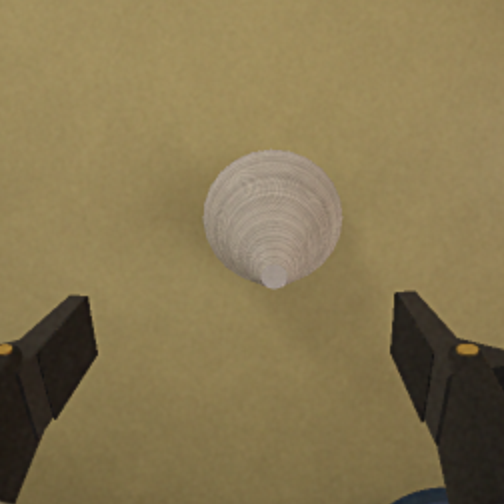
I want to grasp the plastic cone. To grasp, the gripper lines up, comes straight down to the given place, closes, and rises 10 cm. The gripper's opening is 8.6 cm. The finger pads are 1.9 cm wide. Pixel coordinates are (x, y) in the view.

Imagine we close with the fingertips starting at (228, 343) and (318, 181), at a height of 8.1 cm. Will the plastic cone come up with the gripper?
Yes
